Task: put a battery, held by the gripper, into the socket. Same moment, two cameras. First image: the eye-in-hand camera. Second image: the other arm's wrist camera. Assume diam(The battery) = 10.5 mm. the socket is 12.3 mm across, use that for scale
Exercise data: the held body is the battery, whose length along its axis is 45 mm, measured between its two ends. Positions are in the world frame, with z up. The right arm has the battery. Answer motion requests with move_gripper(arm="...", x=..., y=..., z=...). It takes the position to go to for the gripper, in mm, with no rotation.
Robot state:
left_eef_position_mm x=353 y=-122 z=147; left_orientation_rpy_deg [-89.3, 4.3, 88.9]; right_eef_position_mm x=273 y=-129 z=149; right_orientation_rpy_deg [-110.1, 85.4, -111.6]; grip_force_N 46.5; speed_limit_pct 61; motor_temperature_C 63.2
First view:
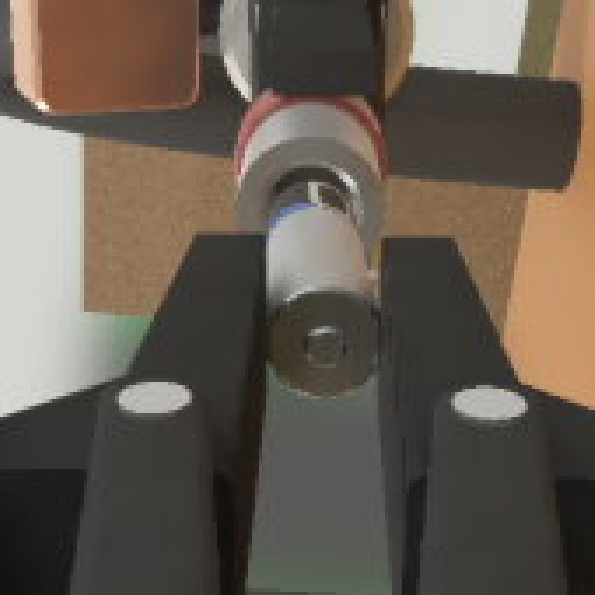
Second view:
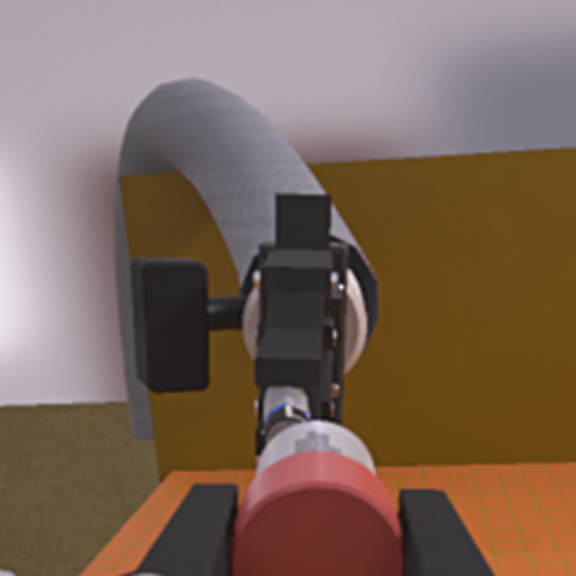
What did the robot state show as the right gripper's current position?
x=273 y=-129 z=149
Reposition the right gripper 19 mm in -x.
move_gripper(arm="right", x=254, y=-129, z=149)
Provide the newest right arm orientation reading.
[-110.1, 85.4, -111.6]
